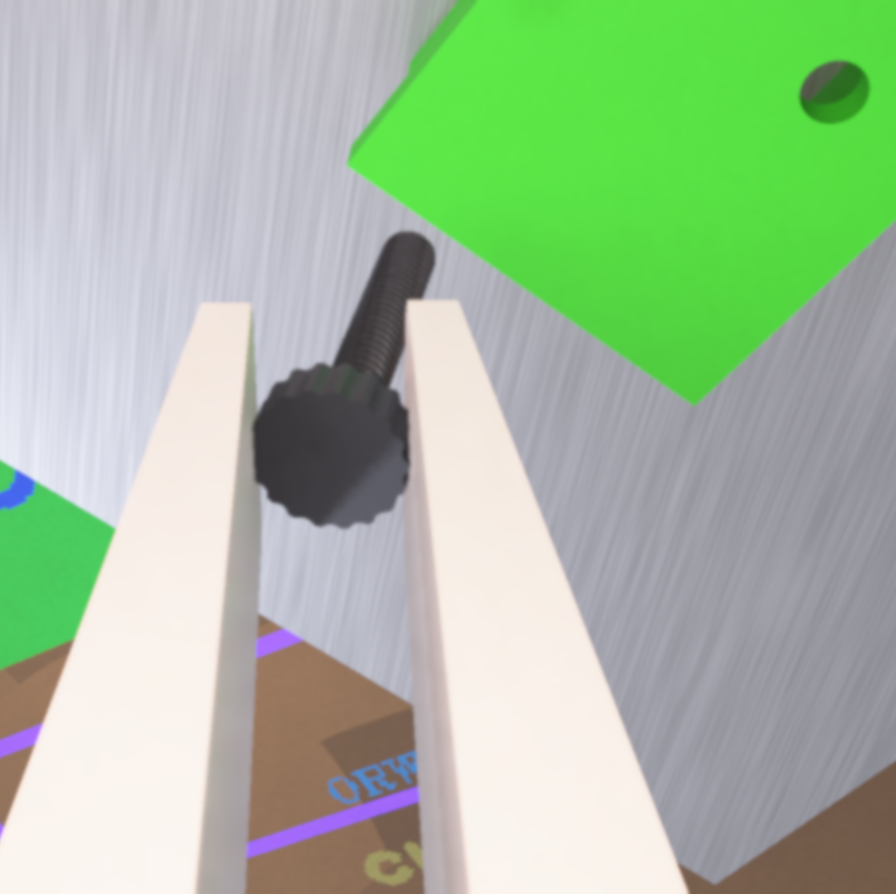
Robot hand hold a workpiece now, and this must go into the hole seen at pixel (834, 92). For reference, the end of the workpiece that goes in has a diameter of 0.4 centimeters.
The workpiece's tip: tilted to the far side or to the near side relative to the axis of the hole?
Far side
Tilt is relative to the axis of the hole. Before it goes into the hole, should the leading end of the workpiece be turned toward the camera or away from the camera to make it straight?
toward
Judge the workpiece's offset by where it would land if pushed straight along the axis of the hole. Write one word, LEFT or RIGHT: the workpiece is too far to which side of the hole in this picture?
LEFT
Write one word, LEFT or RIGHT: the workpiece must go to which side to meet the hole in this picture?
RIGHT
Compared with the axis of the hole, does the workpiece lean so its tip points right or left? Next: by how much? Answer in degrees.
6 degrees right
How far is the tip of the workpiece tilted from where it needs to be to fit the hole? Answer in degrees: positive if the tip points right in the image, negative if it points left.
+6°
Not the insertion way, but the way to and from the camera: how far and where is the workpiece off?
3.0 mm too far from the camera
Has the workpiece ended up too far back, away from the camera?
Yes
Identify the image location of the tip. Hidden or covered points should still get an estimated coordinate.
[409, 254]
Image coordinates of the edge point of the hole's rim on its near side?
[834, 60]
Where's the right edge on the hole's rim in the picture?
[870, 88]
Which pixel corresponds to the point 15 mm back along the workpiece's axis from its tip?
[367, 360]
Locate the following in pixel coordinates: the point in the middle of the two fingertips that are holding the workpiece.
[330, 415]
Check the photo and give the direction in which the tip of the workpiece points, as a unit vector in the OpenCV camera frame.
[0.23, -0.55, 0.80]
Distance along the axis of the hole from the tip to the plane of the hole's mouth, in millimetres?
11.8 mm
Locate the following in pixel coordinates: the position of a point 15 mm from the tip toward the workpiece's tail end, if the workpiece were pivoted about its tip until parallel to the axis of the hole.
[392, 369]
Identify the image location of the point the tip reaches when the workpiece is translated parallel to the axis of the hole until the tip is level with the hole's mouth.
[420, 179]
